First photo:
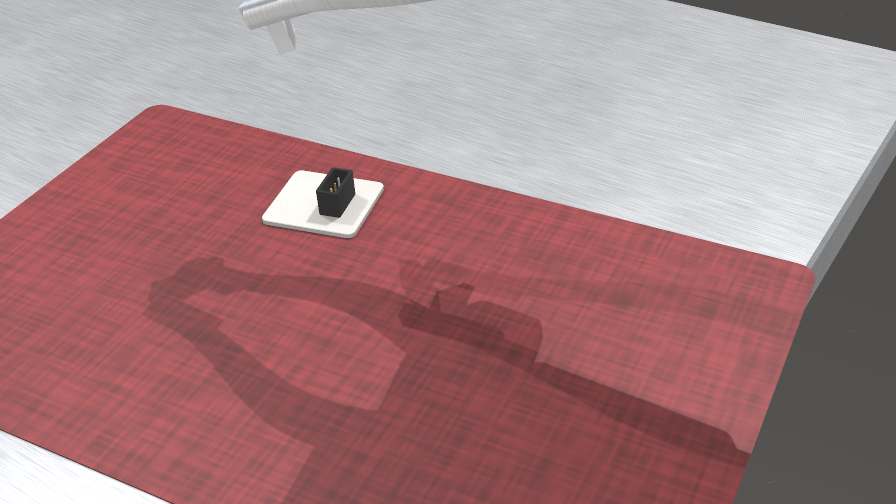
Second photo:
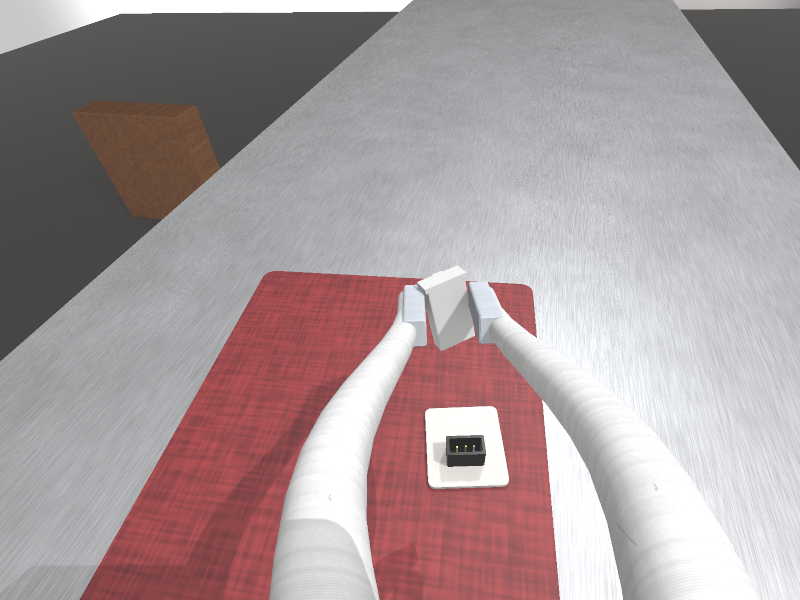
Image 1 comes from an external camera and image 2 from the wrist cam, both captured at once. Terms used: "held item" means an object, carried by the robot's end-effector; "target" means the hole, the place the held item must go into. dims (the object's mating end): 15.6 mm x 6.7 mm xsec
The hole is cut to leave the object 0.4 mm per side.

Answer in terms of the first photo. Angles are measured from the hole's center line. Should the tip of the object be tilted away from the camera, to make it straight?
No

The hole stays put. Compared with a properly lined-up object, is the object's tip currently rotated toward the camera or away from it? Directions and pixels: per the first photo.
The tip is rotated 3° away from the camera.

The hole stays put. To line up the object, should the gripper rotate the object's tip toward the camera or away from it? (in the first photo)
Rotate the tip 3° toward the camera.

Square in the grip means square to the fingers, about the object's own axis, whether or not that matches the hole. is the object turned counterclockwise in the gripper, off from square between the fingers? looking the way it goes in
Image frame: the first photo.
yes

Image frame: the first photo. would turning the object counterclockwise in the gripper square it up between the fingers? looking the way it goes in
no

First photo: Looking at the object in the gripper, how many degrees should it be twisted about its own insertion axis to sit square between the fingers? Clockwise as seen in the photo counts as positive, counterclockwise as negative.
23°

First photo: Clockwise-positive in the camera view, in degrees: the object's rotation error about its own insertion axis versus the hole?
-24°

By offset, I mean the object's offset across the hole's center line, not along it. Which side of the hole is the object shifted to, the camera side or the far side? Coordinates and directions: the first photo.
The camera side, 1.1 mm.

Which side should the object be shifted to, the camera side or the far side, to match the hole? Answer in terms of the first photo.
The far side, 1.1 mm.

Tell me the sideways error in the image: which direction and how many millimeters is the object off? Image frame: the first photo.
Left, 10.9 mm

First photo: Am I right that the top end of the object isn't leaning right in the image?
Yes
